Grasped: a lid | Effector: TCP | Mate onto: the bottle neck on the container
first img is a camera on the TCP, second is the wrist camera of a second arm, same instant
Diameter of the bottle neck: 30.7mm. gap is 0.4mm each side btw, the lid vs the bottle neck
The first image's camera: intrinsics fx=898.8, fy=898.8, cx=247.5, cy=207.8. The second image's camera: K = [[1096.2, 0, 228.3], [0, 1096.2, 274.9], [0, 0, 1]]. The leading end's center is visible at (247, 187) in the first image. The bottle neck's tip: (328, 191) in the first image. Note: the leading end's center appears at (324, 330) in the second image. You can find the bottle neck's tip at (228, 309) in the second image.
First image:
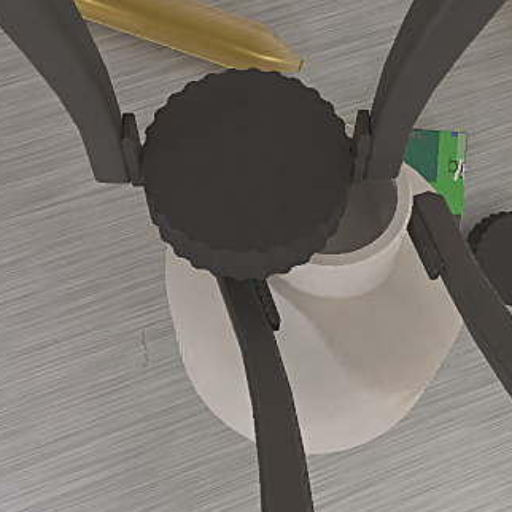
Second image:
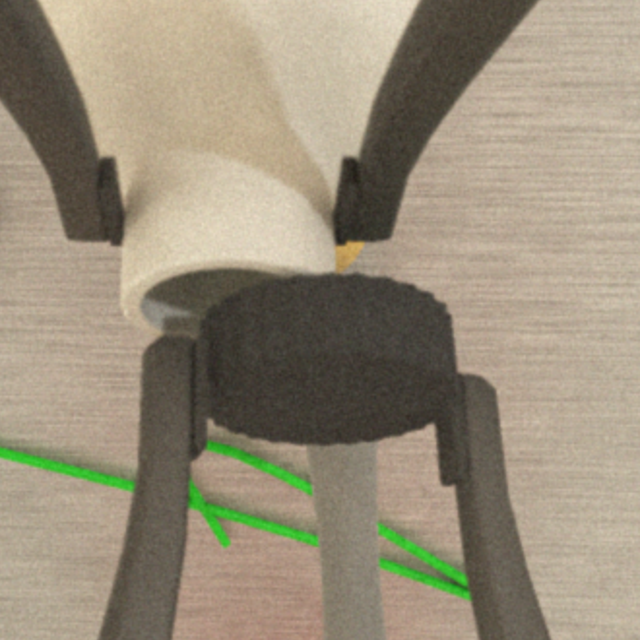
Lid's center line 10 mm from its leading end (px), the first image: (246, 160)
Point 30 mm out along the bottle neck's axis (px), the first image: (343, 99)
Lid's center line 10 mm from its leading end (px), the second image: (327, 394)
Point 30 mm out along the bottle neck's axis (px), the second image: (228, 518)
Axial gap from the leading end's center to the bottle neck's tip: 0.9 mm
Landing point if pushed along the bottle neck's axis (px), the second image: (324, 324)
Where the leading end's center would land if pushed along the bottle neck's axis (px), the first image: (247, 189)
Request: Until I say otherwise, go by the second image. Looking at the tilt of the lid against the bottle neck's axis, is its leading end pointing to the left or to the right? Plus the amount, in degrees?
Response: 0 degrees
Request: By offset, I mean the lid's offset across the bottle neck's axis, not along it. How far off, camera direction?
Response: 5.8 mm too far from the camera.
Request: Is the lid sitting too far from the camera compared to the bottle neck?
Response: Yes
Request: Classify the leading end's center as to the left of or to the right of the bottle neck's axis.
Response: Right
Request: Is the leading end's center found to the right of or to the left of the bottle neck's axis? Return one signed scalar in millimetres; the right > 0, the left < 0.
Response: 13.7
